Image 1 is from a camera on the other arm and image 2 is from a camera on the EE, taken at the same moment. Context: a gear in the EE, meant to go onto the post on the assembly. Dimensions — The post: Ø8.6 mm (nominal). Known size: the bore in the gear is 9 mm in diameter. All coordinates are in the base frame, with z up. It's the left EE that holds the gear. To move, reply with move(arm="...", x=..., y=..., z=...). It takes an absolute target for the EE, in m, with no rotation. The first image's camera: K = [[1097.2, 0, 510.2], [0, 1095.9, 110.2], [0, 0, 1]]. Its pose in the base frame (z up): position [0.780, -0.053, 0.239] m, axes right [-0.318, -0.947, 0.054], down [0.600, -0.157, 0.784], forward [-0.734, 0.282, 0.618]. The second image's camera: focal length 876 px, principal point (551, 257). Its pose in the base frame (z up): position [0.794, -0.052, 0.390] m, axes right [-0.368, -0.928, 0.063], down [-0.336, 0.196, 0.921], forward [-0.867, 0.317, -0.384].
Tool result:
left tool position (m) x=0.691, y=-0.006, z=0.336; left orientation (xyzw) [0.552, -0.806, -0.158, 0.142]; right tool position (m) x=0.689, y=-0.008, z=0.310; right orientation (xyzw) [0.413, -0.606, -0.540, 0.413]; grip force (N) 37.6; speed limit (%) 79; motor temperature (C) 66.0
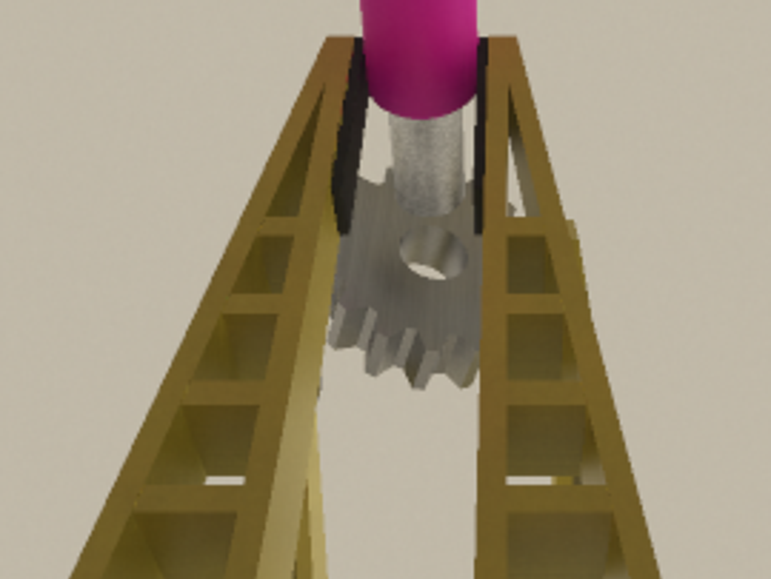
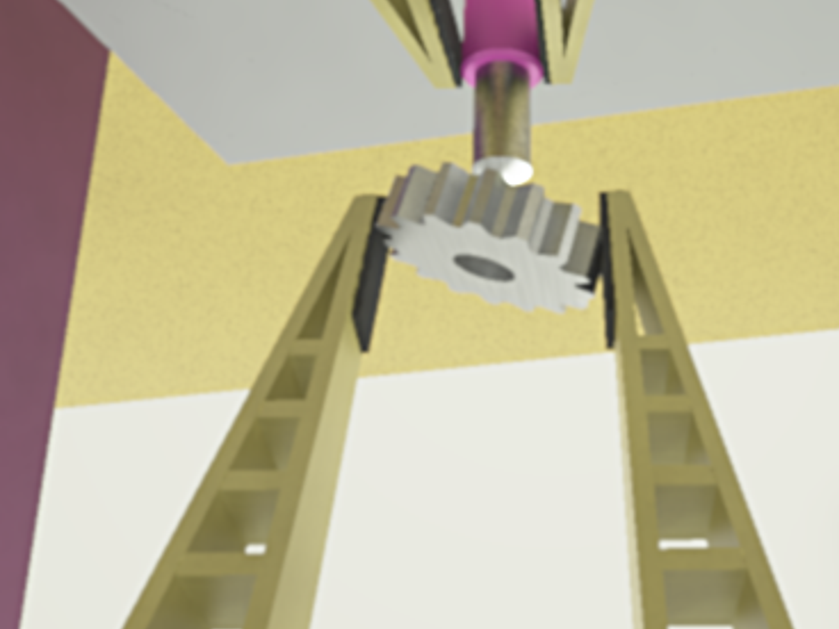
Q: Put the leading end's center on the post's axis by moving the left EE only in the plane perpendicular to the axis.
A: move(arm="left", x=0.689, y=-0.005, z=0.336)
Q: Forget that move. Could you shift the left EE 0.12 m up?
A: move(arm="left", x=0.691, y=-0.006, z=0.456)
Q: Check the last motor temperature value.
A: 66.0 C
